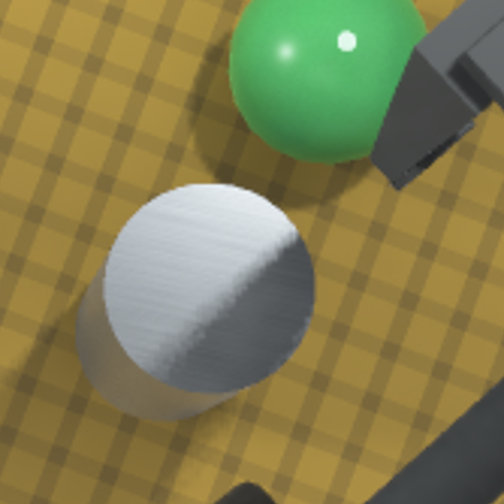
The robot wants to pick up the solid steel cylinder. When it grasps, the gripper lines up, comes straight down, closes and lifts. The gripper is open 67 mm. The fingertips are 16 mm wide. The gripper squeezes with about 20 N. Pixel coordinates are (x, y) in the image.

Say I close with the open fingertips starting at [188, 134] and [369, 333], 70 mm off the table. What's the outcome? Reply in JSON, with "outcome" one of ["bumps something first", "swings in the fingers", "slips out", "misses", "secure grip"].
{"outcome": "slips out"}
